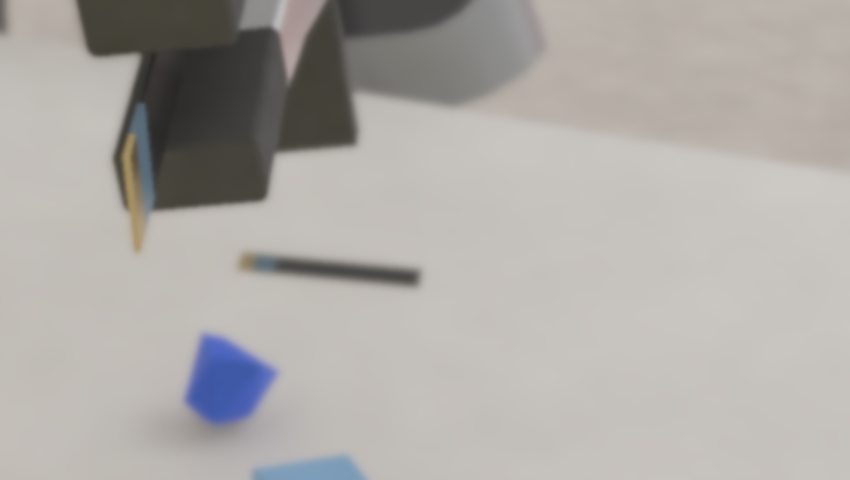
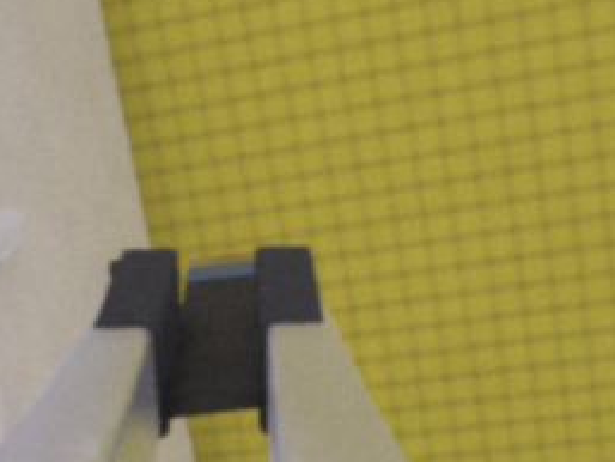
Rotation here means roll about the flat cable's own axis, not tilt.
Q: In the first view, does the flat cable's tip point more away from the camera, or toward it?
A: Toward
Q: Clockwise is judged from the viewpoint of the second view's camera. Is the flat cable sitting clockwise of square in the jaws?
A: No
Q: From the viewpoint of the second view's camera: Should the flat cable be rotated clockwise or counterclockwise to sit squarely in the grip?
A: Clockwise
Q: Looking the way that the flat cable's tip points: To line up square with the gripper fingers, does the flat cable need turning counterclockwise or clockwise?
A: Clockwise
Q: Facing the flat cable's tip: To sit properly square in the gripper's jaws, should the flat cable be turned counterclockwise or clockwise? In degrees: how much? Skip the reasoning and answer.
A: Counterclockwise, 6°
